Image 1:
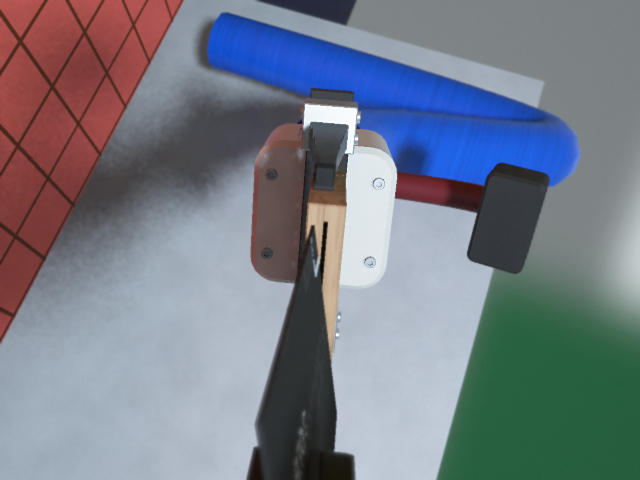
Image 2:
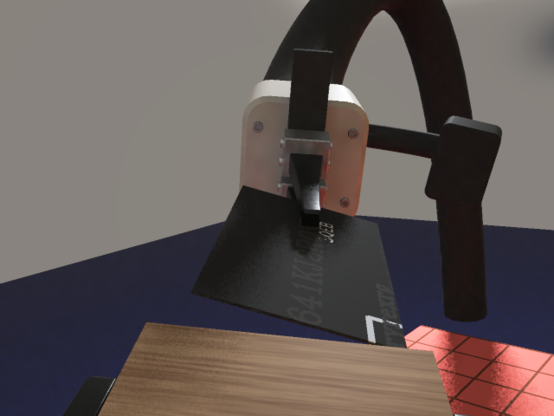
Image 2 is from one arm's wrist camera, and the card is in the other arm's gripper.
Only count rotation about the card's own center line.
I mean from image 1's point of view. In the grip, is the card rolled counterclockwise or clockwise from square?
counterclockwise
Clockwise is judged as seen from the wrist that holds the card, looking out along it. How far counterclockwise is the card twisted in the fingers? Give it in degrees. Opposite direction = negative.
11
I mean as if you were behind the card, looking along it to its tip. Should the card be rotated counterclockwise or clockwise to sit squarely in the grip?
clockwise
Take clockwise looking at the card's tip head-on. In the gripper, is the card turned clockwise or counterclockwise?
clockwise
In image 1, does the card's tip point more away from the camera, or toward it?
away
